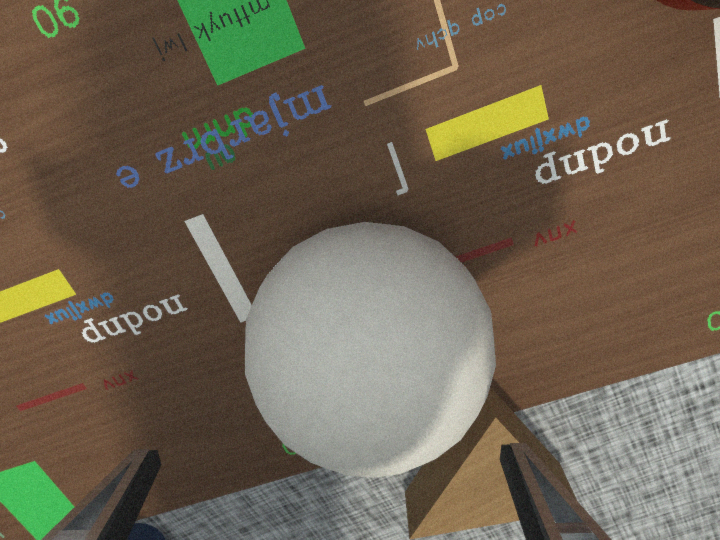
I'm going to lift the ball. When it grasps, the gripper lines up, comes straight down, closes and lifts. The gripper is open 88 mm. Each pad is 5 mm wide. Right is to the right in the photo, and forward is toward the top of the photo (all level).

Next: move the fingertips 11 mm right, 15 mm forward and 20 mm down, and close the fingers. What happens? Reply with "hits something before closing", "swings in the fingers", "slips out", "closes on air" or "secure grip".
secure grip

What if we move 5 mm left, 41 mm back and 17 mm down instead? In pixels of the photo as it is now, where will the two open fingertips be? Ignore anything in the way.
(183, 514) and (455, 510)

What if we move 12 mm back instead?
(167, 490) and (494, 485)

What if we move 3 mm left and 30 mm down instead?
(185, 385) and (467, 380)

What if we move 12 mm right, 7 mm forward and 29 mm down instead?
(229, 367) and (517, 362)
